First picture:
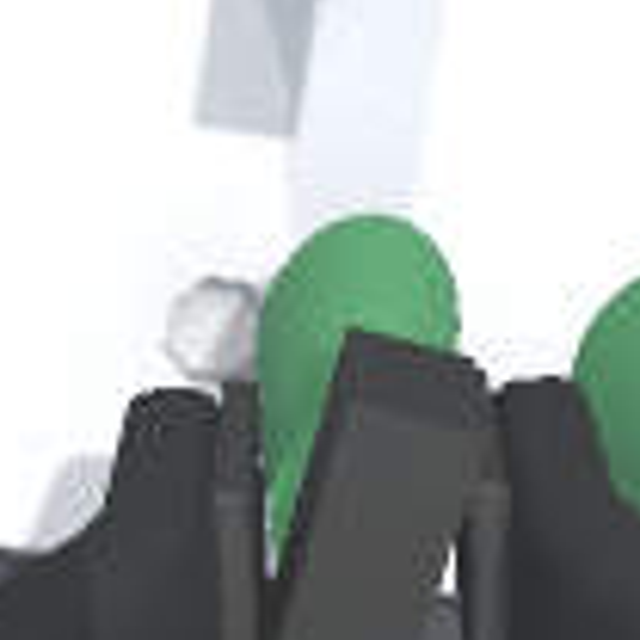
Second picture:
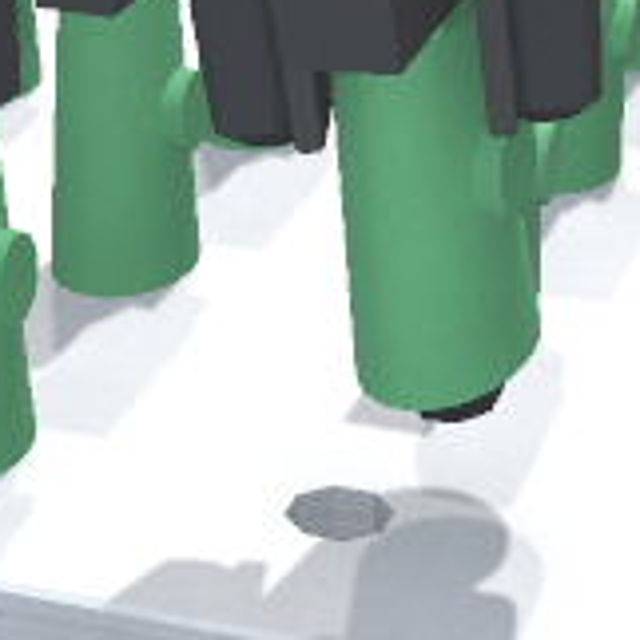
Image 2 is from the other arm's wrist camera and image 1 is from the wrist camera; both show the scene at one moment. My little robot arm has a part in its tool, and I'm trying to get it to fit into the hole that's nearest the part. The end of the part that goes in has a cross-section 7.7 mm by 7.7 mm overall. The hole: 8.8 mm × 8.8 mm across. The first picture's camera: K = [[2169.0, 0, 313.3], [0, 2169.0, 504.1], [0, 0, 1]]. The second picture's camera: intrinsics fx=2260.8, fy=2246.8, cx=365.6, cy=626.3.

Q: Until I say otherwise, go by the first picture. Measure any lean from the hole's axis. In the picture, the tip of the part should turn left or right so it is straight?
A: left

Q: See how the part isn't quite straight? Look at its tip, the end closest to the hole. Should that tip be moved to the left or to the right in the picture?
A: Left

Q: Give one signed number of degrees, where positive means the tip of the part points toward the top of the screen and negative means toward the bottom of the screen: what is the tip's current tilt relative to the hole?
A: 6

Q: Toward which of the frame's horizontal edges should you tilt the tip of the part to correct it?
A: Toward the bottom edge

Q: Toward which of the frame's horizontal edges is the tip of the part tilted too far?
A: Toward the top edge

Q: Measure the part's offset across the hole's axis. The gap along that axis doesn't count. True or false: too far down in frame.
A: False

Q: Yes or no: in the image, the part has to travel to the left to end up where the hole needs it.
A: Yes

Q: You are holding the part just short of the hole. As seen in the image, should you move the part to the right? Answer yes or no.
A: No

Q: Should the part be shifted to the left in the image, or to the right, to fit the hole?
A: It should be shifted to the left.
